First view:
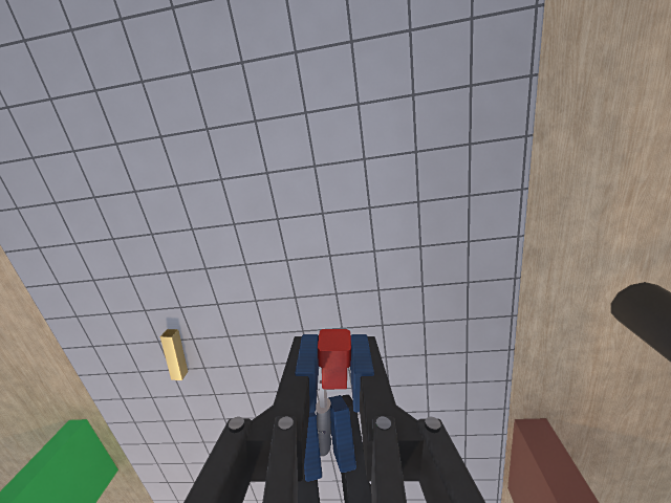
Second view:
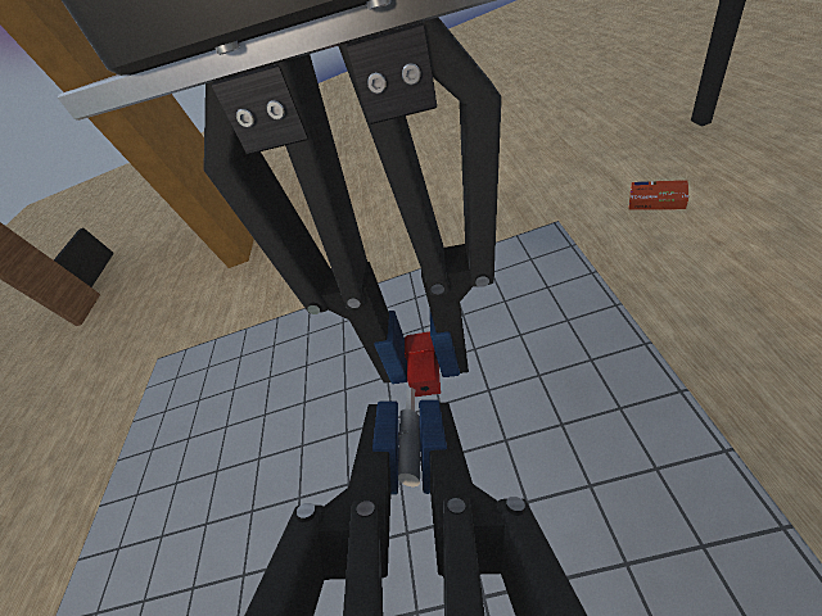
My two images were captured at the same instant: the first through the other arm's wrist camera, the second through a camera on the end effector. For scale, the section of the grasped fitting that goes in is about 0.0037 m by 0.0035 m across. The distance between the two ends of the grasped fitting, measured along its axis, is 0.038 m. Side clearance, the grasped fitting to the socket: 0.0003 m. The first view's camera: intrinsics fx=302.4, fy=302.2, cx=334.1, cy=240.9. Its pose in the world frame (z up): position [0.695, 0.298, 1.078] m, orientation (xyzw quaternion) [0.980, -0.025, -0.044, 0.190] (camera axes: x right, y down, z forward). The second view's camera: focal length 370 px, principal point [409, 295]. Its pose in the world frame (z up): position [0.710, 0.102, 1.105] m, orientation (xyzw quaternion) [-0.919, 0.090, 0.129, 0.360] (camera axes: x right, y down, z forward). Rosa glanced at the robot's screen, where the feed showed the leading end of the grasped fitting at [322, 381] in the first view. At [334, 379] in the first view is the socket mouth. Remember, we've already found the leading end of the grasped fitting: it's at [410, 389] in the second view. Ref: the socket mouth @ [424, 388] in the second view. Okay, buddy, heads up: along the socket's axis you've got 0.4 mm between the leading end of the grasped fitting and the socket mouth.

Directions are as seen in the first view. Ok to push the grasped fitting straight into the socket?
Not yet. Tilt the grasped fitting's tail end 10° further from the camera, pivoting on its leading end. Roll it 14° clockwise, as seen from its tail end. Move the grasped fitting 6 mm to the right and 1 mm further from the camera. Then push it straight in.
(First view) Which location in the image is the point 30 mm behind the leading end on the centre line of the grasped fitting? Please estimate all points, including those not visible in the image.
[323, 434]
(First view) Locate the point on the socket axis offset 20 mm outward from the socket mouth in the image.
[334, 408]
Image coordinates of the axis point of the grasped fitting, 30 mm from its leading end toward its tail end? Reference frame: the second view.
[409, 457]
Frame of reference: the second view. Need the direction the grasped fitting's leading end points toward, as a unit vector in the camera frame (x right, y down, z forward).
[0.02, -0.61, 0.79]
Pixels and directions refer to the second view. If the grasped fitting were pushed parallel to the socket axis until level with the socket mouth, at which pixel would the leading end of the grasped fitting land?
[410, 388]
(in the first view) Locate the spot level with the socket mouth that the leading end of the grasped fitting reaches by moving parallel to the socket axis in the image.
[322, 381]
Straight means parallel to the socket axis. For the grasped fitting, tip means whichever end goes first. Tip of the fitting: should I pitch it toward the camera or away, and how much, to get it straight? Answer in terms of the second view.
Toward, 10°
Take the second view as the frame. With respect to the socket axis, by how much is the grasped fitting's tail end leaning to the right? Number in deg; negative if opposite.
-1
